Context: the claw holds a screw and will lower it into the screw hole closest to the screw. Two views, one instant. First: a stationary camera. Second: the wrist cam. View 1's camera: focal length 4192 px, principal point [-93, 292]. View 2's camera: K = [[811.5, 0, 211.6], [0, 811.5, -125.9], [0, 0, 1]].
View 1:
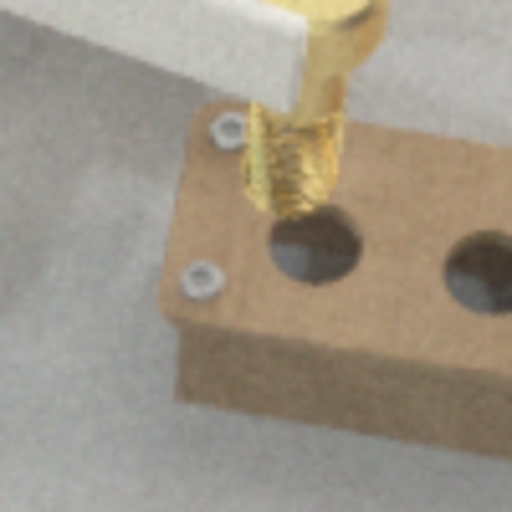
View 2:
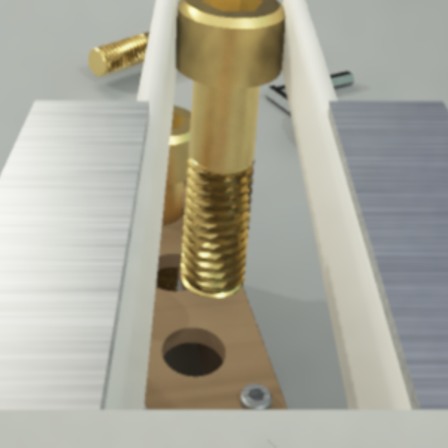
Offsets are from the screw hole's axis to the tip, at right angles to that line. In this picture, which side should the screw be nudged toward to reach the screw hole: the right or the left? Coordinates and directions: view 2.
It should be nudged toward the left.
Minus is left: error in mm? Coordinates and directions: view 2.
2.5 mm
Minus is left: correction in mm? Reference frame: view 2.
-2.5 mm
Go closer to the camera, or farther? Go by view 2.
Farther.
